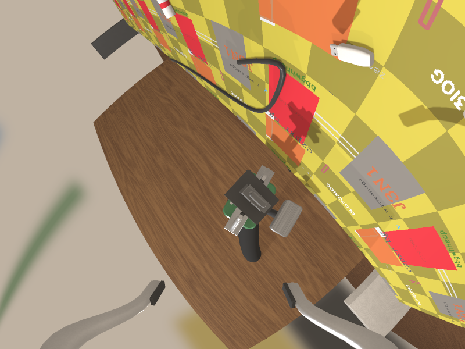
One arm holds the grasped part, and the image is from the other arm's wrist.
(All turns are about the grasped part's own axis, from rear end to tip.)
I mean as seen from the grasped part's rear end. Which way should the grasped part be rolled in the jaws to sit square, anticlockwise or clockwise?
Clockwise
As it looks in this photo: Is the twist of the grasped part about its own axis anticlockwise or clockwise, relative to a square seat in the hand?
Clockwise
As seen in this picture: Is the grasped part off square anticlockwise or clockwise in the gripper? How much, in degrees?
12° clockwise
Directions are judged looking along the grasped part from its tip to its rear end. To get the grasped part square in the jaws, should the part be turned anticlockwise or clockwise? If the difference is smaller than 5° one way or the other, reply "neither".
Anticlockwise
